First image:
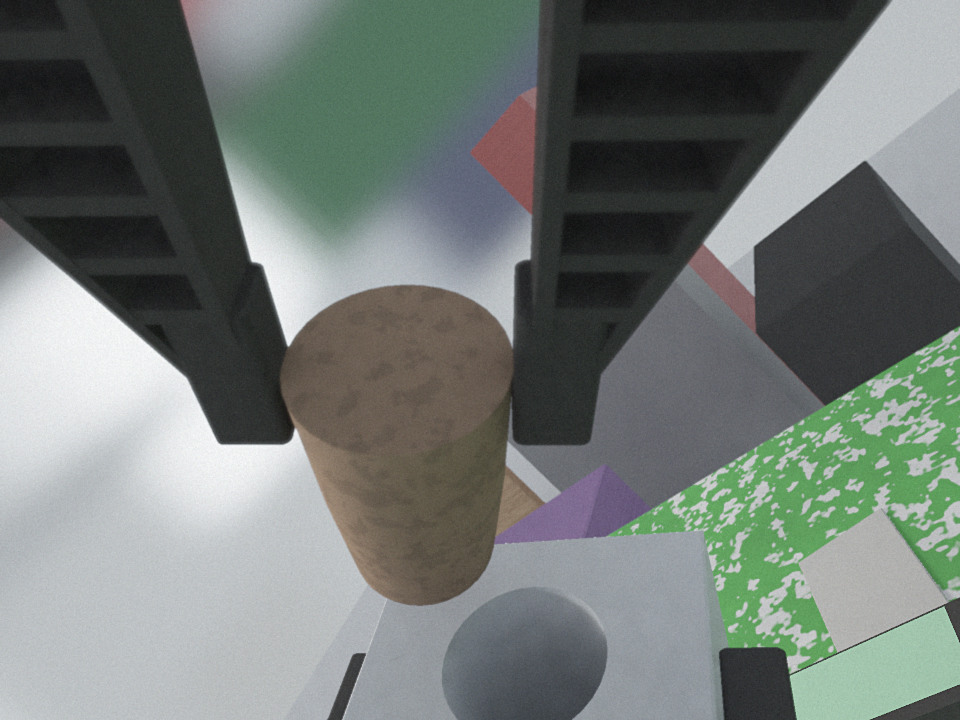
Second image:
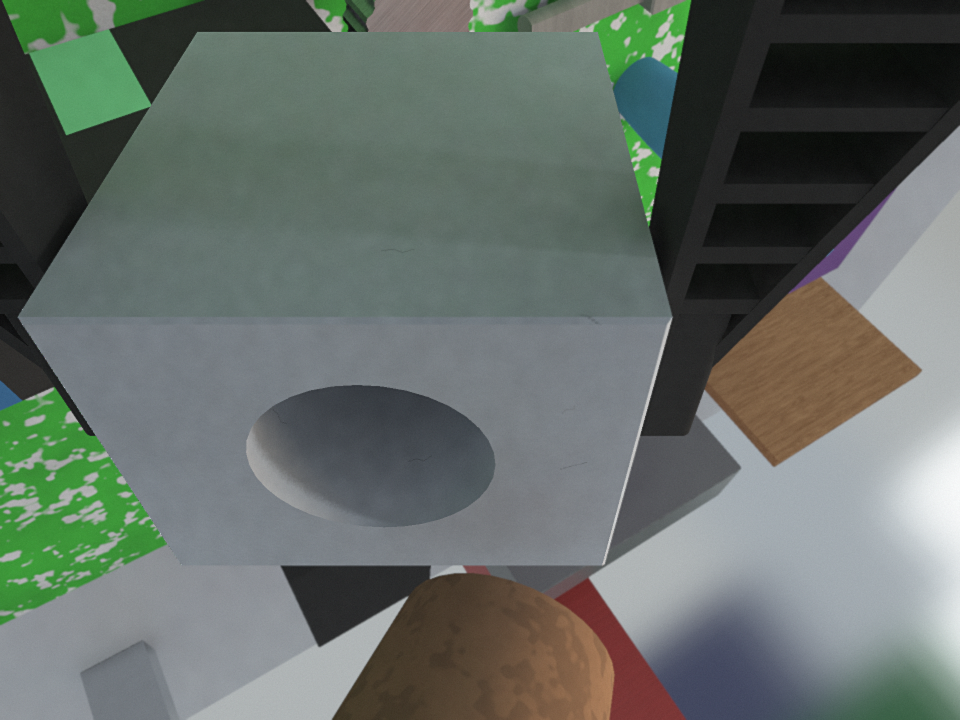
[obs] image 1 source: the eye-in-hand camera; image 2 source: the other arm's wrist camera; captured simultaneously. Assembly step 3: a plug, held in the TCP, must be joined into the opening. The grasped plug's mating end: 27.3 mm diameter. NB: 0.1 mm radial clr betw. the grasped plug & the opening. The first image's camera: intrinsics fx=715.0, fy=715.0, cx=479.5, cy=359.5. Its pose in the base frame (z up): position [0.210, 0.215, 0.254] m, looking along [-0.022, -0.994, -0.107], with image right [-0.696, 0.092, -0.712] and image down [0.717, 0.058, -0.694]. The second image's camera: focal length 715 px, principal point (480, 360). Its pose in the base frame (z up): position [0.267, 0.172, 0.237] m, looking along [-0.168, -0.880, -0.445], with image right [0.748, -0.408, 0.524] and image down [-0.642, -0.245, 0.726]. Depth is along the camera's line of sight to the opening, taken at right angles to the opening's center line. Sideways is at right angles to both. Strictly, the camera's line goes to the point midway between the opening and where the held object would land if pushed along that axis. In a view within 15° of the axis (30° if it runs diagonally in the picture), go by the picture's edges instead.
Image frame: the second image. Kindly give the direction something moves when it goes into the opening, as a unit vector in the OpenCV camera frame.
[0.00, -0.74, 0.68]
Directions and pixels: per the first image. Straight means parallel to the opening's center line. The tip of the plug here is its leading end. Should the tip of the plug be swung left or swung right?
It should be swung right.
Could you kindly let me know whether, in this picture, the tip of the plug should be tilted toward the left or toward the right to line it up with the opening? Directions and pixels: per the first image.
The tip should be tilted toward the right.
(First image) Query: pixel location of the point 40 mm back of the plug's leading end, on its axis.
(400, 381)
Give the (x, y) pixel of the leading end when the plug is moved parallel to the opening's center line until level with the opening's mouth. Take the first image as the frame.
(454, 599)
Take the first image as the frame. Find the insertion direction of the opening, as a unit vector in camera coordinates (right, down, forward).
[0.31, 0.81, 0.49]
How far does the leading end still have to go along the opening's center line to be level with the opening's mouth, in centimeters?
1.61 cm
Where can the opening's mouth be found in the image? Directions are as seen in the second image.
(372, 465)
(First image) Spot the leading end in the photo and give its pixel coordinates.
(424, 537)
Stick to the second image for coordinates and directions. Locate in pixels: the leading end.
(504, 649)
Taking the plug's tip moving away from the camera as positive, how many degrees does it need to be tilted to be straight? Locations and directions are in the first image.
-20.8°
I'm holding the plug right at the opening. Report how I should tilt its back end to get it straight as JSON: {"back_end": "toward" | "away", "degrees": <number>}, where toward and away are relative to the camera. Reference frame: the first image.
{"back_end": "away", "degrees": 20.8}
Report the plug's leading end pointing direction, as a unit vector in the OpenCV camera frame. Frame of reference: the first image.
[0.02, 0.68, 0.73]
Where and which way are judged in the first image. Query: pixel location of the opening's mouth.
(522, 656)
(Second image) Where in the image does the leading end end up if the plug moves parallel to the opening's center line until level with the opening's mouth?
(501, 519)
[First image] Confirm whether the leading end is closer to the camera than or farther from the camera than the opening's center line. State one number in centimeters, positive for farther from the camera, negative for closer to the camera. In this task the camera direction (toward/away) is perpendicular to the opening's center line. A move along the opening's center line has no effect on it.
+1.78
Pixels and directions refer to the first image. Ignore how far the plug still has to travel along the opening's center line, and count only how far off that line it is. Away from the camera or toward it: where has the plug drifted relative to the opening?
Away from it
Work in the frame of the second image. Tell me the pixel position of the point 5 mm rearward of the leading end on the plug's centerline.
(489, 691)
